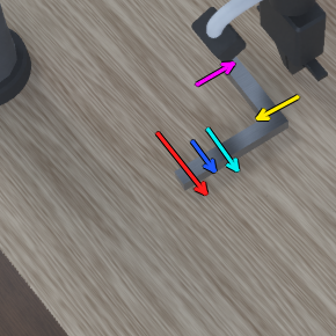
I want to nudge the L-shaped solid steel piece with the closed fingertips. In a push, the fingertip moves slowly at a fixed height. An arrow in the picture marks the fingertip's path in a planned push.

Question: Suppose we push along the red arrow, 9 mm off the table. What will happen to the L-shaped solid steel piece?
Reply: It slides, and turns counterclockwise by about 25° (seen from above).
